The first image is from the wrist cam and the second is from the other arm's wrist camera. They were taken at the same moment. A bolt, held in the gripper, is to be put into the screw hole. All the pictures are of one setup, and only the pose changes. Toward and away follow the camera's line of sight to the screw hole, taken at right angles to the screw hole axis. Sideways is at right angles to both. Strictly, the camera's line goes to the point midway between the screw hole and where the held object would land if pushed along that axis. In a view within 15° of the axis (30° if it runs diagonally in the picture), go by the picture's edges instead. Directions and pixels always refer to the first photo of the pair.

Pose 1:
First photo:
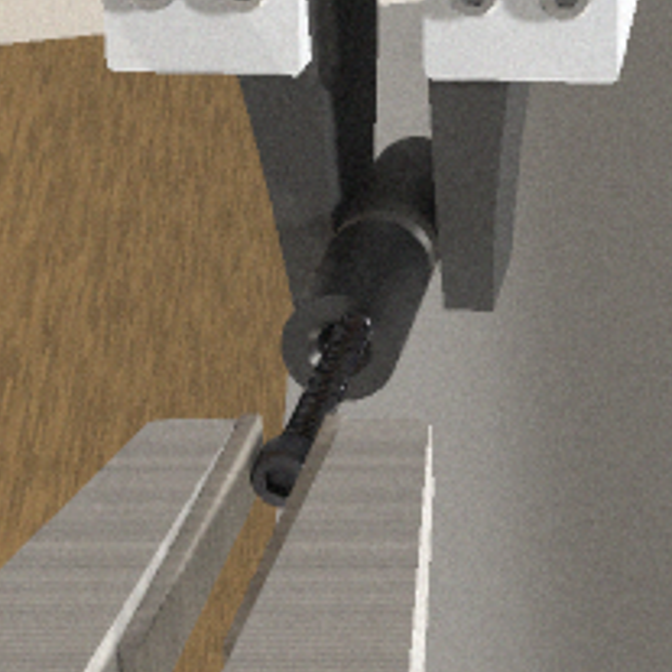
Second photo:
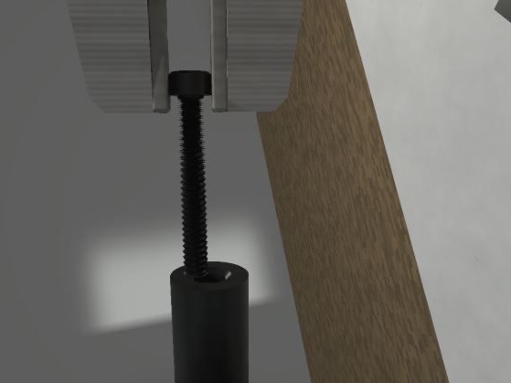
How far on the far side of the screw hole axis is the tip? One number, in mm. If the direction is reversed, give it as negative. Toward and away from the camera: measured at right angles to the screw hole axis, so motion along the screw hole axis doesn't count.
-3.1
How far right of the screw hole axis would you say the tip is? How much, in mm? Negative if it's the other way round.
0.4
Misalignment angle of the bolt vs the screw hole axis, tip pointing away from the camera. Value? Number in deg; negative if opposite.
0

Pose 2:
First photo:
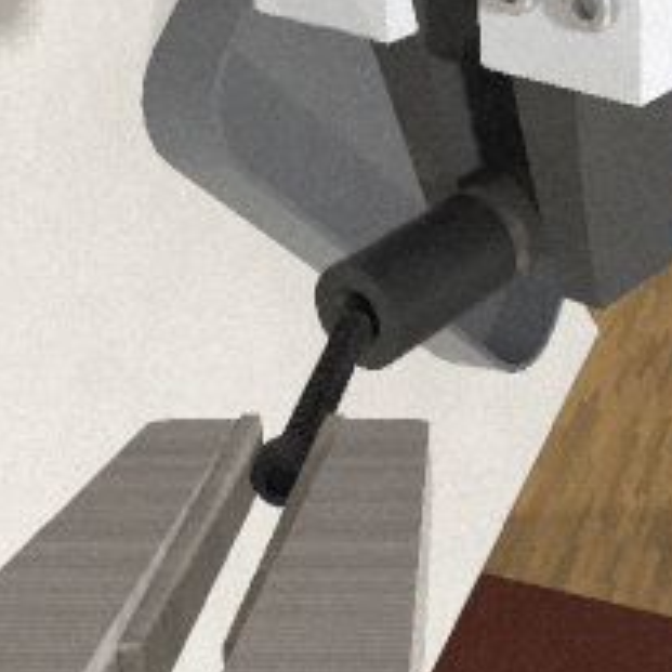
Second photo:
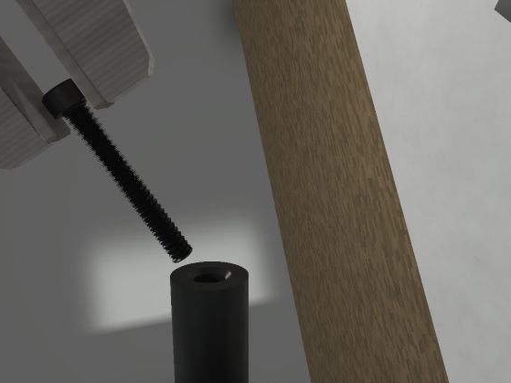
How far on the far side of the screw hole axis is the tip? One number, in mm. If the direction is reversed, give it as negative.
-3.5
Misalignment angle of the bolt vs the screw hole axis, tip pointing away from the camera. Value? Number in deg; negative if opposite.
28
